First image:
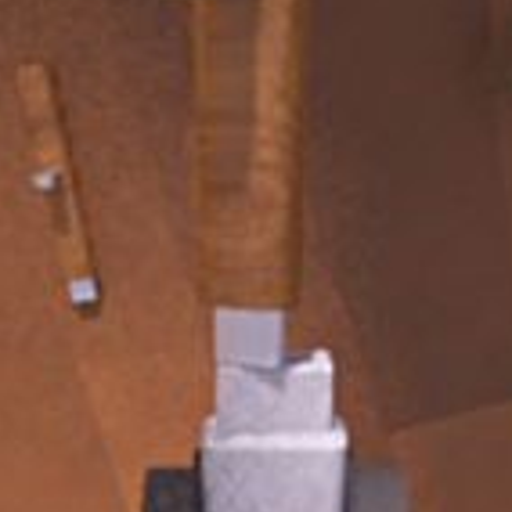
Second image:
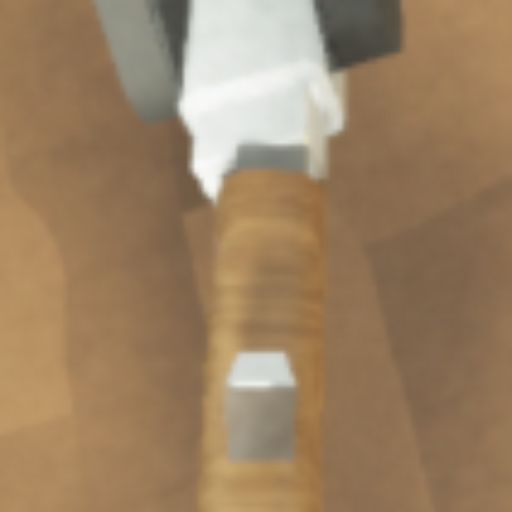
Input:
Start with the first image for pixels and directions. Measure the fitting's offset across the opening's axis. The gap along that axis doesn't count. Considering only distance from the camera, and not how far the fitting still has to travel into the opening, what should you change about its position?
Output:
Move it farther from the camera

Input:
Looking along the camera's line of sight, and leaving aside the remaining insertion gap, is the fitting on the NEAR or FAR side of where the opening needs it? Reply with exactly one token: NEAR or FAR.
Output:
NEAR

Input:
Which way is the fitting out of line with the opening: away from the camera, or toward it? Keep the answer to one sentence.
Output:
It is out of line toward the camera.

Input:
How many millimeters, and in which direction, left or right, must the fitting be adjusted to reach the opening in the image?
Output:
2 mm, right

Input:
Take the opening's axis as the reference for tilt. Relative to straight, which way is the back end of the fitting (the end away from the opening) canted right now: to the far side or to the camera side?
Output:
Far side

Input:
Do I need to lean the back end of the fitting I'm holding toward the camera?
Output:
Yes.
